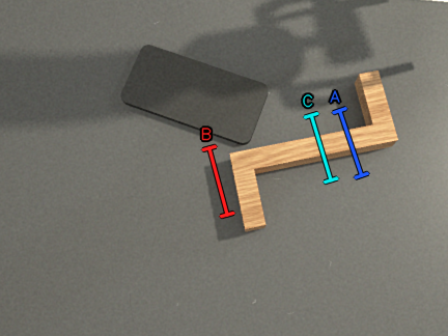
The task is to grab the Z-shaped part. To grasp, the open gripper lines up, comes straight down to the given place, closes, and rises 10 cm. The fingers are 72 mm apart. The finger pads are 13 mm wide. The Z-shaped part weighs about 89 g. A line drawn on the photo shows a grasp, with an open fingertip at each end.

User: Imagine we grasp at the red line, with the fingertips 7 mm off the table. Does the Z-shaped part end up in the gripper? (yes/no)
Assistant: no
